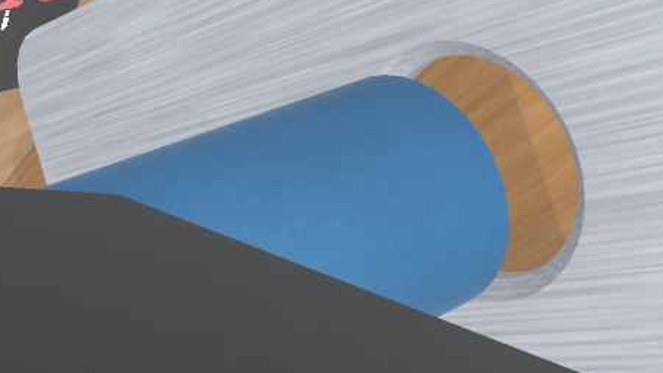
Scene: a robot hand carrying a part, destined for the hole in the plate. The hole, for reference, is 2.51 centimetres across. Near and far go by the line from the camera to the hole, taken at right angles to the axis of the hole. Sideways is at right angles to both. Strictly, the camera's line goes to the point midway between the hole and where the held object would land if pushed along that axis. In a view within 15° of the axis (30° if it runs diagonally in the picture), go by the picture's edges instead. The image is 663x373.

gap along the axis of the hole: 8.5 mm
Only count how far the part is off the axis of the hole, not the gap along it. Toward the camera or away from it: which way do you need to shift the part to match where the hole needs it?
Away
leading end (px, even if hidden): (418, 186)
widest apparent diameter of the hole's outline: 237 px
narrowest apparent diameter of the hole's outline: 180 px
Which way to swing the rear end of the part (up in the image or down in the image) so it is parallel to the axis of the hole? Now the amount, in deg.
up, 1.3°
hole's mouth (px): (461, 171)
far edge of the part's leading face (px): (354, 210)
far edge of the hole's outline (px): (383, 201)
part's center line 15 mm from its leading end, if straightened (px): (318, 224)
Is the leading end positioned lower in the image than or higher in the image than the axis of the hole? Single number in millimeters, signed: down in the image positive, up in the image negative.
-0.2
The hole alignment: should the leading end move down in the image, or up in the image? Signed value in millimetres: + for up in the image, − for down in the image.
-0.2
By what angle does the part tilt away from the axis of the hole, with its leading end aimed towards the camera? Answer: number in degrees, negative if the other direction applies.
2.0
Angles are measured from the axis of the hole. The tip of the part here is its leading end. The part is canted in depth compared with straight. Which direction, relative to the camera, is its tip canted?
Toward the camera
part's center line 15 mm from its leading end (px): (316, 228)
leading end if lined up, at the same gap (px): (410, 191)
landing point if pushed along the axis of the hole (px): (469, 166)
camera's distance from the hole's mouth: 14.2 cm
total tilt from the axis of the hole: 2.3°
